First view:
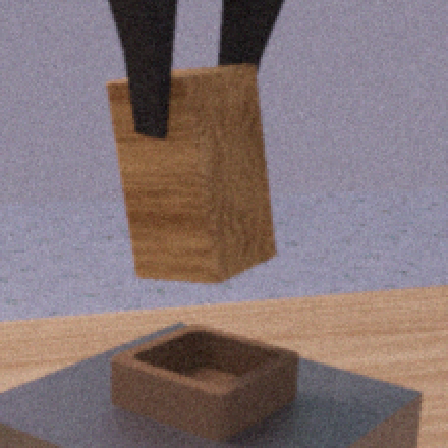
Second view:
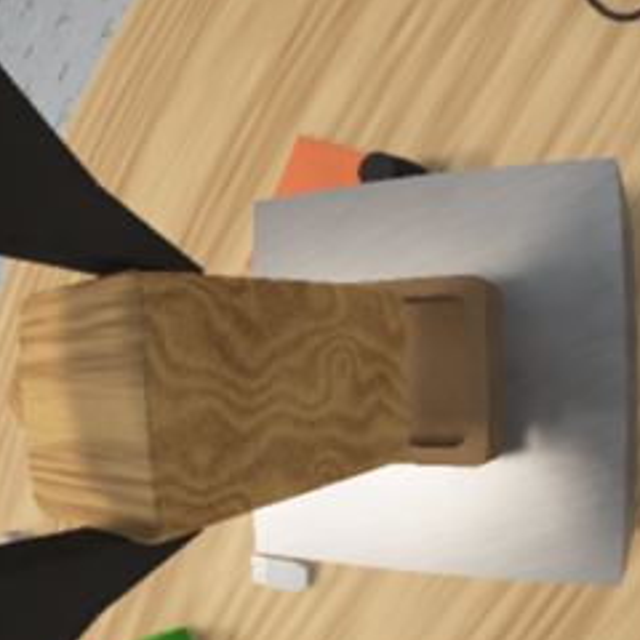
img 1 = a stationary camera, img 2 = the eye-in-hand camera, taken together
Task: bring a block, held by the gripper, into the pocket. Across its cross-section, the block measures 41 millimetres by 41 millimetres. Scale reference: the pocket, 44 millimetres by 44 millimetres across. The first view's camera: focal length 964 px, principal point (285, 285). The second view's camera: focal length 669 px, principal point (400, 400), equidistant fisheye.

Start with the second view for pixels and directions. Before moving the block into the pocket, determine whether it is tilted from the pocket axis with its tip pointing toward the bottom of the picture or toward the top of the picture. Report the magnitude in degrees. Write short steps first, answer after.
Tip at (335, 376)
50 mm back along its center line: (177, 395)
If it were straight, that would be at (204, 373)
The difference has a component of 23.0 px toward the bottom of the picture
At about 5.46 px/mm, that's 23.0 / 5.46 = 4.2 mm
Its rear end leans asin(4.2 / 50) = 5° that way, so its tip points toward the top of the picture
Final answer: Up, 5°

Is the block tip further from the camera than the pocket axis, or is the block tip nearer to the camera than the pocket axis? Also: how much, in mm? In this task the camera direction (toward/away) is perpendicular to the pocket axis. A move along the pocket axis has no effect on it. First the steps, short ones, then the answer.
The second view: tip at (335, 376), pocket at (396, 371)
The first view: tip at (207, 266), pocket at (207, 355)
Let g be the gap along the axis, d the offset away from the second view's camera, and s the offset downward in the second view
s ≈ 1.6 mm
In the second view it looks 14.8 mm out along the axis: 0.39 g + 0.92 d - 0.01 s = 14.8
In the first view it looks 33.9 mm out along the axis: 0.93 g + 0.23 d - 0.29 s = 33.9
Solving: g = 36.8 mm, d = 0.5 mm
Final answer: Further, 0.5 mm

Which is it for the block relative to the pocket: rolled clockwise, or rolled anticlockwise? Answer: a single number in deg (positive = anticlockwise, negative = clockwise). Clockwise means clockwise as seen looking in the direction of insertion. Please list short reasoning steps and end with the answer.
Across its tip, its midline runs from (331, 294) to (340, 456)
Matched to the pocket, that would run from (331, 294) to (340, 456)
So it's rolled about 0°
Final answer: 0

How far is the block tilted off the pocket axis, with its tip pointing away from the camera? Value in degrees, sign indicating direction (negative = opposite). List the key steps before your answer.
Tip at (335, 376)
50 mm back along its center line: (177, 395)
If it were straight, that would be at (204, 373)
The difference has a component of 29.6 px further from the camera
At about 4.08 px/mm, that's 29.6 / 4.08 = 7.3 mm
Its rear end leans asin(7.3 / 50) = 8° that way, so its tip points nearer to the camera
Final answer: -8

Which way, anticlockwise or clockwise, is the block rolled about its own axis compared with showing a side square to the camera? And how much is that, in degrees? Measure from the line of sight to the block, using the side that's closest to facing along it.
Clockwise, 5°
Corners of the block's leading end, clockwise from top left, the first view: (133, 277), (197, 250), (279, 254), (218, 284)
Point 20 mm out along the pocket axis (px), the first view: (209, 307)
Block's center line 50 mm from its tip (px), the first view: (189, 135)
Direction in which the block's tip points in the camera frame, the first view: [0.11, 0.95, 0.28]
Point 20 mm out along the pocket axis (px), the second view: (367, 370)
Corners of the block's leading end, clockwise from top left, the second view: (271, 301), (401, 288), (409, 461), (279, 451)
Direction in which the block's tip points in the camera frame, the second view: [0.52, -0.10, 0.85]
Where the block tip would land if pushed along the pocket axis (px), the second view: (395, 377)
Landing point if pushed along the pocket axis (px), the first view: (203, 356)

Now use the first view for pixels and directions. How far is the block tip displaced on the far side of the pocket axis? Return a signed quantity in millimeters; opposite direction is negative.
-1.0

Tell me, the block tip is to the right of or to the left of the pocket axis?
Left

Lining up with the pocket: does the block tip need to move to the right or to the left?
Right
